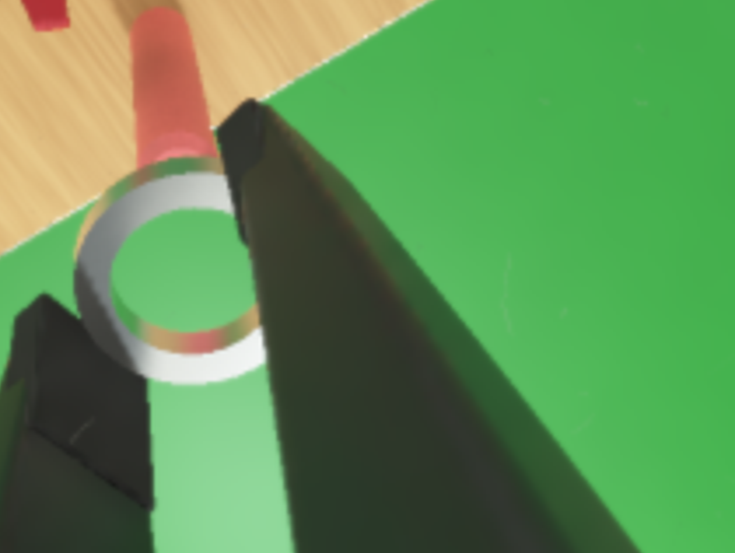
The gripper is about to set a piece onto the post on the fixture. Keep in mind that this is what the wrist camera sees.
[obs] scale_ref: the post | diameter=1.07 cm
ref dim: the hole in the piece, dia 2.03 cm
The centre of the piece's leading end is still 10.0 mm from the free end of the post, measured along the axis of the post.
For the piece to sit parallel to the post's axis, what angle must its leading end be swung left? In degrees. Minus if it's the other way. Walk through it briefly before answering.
Leading end at (192, 262)
10 mm back along its center line: (197, 304)
If it were straight, that would be at (197, 304)
The difference has a component of 0.3 px left
At about 8.7 px/mm, that's 0.3 / 8.7 = 0.0 mm
Its rear end leans asin(0.0 / 10) = 0° that way
Answer: 0

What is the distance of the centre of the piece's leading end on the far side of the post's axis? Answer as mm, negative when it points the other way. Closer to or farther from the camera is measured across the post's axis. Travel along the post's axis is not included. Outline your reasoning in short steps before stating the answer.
Leading end at (192, 262), post at (179, 175)
Gap along the axis ≈ 10.0 mm
Pushed straight on, it lands at (187, 224)
Its miss has a component of 50.2 px away from the camera
Scale that way ≈ 6.95 px/mm
Offset = 50.2 / 6.95 = 7.2 mm
Answer: +7.2

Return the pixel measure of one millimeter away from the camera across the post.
7.1

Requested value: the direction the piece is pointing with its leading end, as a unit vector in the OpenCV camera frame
[0.01, -0.43, 0.90]
